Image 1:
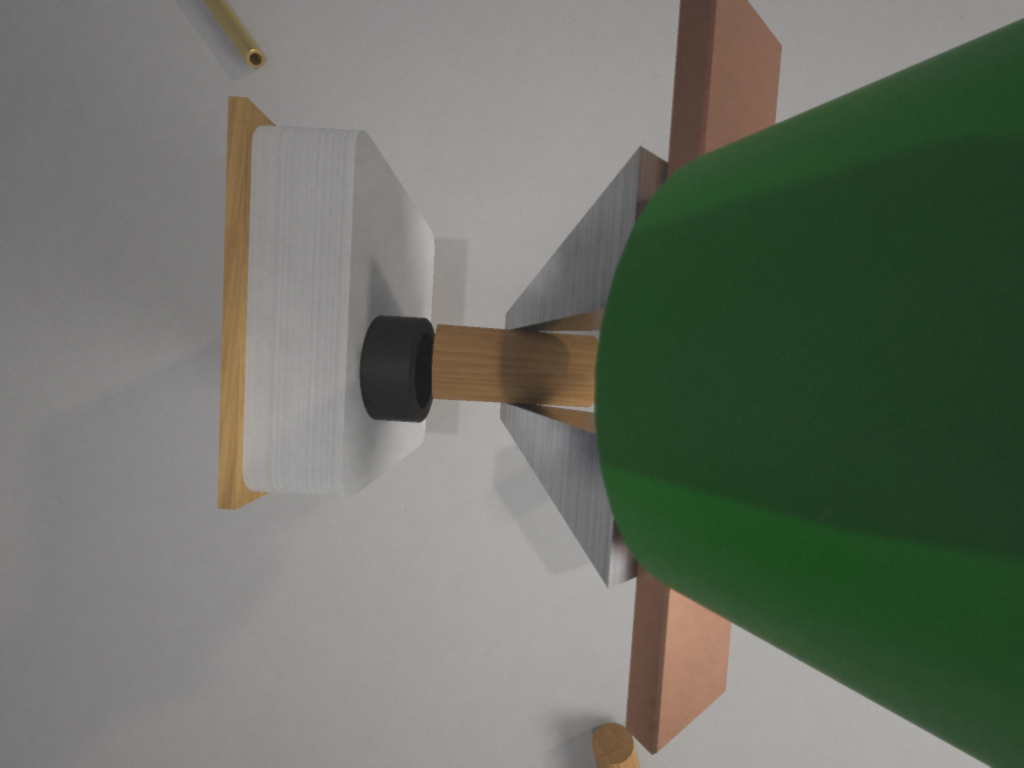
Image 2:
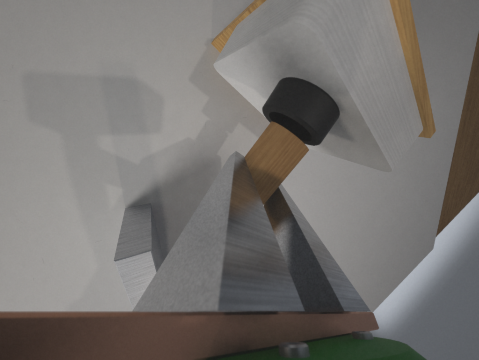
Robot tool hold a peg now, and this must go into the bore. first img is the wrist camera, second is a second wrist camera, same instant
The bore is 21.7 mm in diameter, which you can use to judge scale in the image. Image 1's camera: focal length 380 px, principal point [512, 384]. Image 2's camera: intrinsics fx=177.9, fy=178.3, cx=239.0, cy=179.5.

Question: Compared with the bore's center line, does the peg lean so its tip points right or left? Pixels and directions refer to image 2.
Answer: right
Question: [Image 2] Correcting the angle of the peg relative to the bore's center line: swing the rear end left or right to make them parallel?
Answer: right
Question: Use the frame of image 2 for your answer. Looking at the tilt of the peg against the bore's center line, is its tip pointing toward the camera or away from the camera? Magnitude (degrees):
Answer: toward, 6°
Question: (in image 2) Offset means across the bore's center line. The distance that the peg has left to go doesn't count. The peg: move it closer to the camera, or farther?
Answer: Closer
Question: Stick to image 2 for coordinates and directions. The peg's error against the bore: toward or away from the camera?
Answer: Away
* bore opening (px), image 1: [425, 370]
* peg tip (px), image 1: [436, 361]
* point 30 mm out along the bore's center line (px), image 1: [531, 377]
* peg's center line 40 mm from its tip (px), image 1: [574, 370]
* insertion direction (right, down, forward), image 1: [-1.00, -0.06, 0.02]
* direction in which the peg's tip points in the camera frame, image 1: [-0.99, -0.06, -0.11]
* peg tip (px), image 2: [289, 136]
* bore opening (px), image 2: [289, 127]
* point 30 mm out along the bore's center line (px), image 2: [251, 184]
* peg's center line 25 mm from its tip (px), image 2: [255, 179]
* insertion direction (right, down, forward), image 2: [0.55, -0.83, -0.10]
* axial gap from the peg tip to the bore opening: 2.9 mm
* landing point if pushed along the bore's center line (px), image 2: [293, 130]
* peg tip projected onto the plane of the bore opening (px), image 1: [425, 361]
